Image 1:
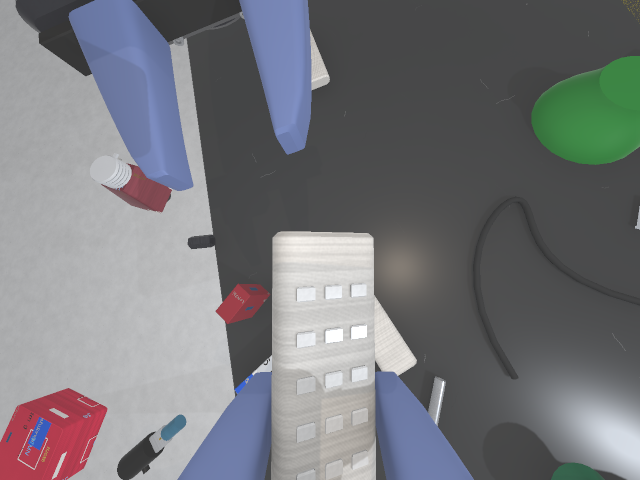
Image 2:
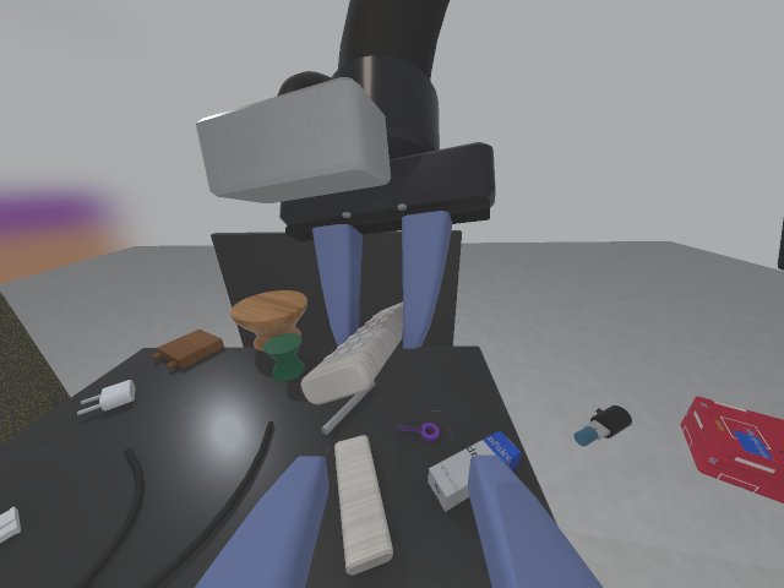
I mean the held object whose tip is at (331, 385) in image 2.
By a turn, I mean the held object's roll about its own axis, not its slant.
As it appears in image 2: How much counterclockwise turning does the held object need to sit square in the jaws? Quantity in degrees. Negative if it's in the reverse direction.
-20
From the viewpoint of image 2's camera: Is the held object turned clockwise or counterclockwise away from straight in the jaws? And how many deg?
counterclockwise, 20 deg
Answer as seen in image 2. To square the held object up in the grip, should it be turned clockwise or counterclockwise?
clockwise
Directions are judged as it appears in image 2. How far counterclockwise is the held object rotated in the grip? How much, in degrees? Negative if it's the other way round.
20
